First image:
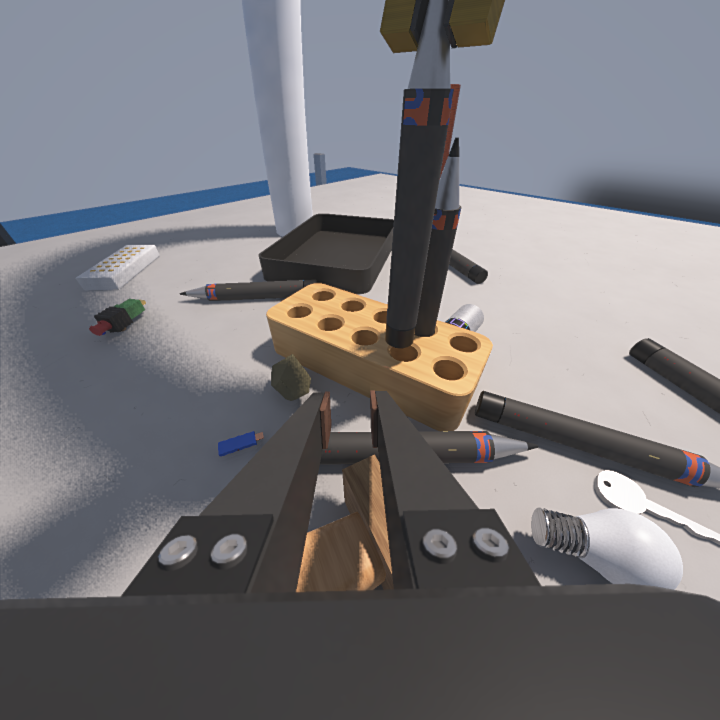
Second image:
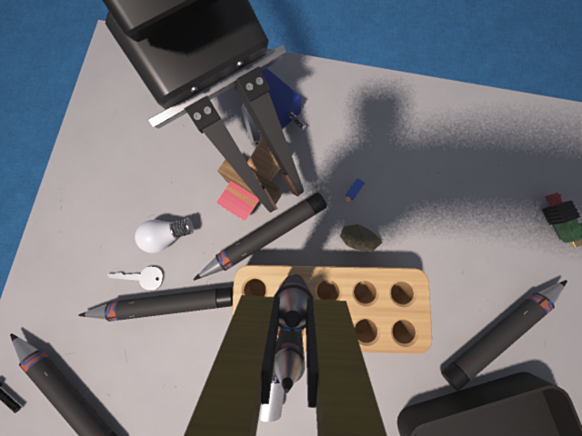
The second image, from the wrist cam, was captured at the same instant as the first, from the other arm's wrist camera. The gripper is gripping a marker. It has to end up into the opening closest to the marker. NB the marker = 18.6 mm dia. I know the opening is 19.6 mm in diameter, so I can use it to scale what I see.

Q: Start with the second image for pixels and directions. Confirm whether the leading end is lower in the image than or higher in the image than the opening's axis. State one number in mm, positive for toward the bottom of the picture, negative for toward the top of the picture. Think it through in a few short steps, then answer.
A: Leading end at (294, 285), opening at (291, 290)
Gap along the axis ≈ 11.5 mm
Pushed straight in, it lands at (294, 284)
Its miss has a component of 6.6 px toward the top of the picture
Scale that way ≈ 1.18 px/mm
Offset = 6.6 / 1.18 = 5.6 mm
Final answer: -5.6
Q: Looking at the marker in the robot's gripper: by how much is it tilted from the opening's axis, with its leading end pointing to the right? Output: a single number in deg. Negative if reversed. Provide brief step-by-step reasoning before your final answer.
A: Leading end at (294, 285)
50 mm back along its center line: (293, 291)
If it were straight, that would be at (293, 291)
The difference has a component of 0.0 px to the right
At about 1.53 px/mm, that's 0.0 / 1.53 = 0.0 mm
Its back end leans asin(0.0 / 50) = 0° that way
Final answer: 0
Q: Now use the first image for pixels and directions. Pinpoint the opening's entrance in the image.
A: (404, 350)
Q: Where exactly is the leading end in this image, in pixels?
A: (399, 340)
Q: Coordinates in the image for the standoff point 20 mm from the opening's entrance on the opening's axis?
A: (407, 326)
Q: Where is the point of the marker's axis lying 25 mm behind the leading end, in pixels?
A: (403, 307)
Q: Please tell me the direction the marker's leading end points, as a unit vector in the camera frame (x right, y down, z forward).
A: [0.00, 0.75, 0.67]
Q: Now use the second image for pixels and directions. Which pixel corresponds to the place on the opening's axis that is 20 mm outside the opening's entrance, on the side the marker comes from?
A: (291, 293)
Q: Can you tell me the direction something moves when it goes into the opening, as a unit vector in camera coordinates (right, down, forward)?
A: [0.02, 0.16, 0.99]
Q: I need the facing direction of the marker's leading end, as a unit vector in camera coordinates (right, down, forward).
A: [0.01, 0.16, 0.99]
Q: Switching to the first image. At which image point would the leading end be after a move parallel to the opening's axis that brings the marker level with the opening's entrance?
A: (397, 353)
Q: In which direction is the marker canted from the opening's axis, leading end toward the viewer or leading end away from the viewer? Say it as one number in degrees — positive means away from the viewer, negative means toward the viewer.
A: 0
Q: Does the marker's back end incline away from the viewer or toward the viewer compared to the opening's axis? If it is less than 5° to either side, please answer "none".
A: none
